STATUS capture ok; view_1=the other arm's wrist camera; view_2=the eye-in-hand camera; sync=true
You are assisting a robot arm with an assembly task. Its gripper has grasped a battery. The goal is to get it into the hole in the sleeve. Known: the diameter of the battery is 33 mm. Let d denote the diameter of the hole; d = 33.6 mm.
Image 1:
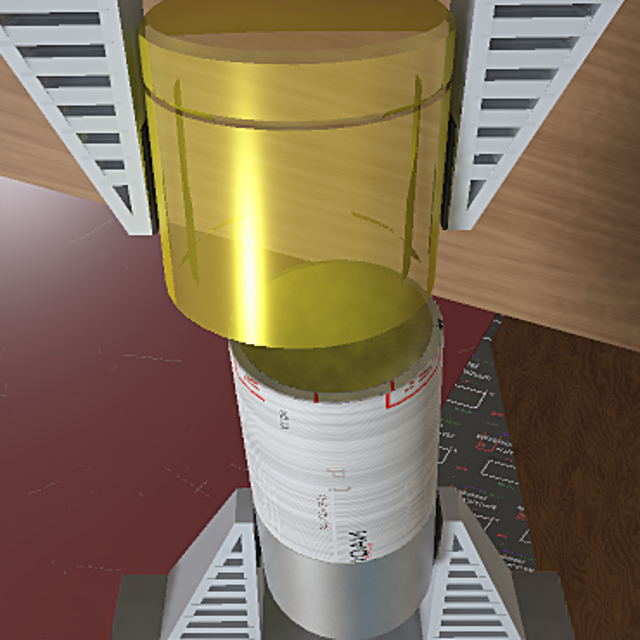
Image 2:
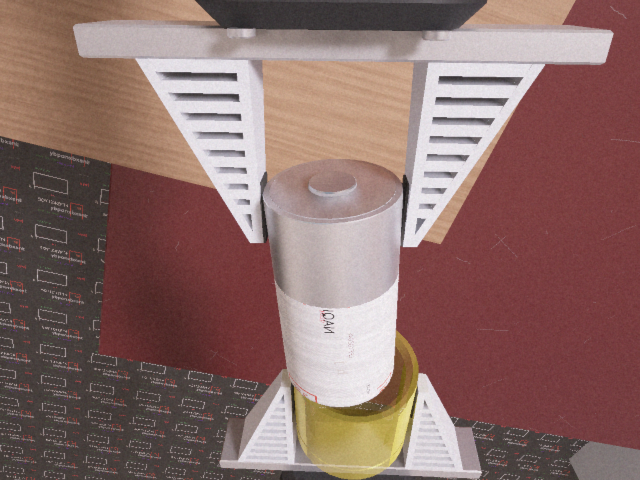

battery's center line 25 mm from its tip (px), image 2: [337, 301]
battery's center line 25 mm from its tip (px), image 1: [340, 432]
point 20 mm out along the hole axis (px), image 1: [301, 369]
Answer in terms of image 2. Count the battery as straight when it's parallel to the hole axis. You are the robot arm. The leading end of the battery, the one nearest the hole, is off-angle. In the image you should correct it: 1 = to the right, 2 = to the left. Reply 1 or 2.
2
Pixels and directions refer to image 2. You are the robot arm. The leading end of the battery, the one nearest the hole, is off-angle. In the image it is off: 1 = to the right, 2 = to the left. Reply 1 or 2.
1
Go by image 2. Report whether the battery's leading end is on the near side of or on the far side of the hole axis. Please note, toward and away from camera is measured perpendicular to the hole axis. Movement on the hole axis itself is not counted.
near side
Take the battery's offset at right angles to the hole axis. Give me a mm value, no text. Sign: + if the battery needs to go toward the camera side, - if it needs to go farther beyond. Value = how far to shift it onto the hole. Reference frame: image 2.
-5.1
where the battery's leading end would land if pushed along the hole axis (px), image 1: [335, 282]
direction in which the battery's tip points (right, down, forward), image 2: [0.05, 0.83, 0.56]
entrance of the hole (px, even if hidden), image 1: [300, 266]
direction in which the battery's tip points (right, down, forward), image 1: [-0.07, -0.83, -0.55]
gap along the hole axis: 7.0 mm
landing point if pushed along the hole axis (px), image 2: [339, 375]
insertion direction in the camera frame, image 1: [-0.02, -0.88, -0.48]
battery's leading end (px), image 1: [334, 321]
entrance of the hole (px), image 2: [355, 363]
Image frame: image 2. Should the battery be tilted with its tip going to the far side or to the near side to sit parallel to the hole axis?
far side
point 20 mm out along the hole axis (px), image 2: [358, 323]
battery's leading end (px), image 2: [339, 361]
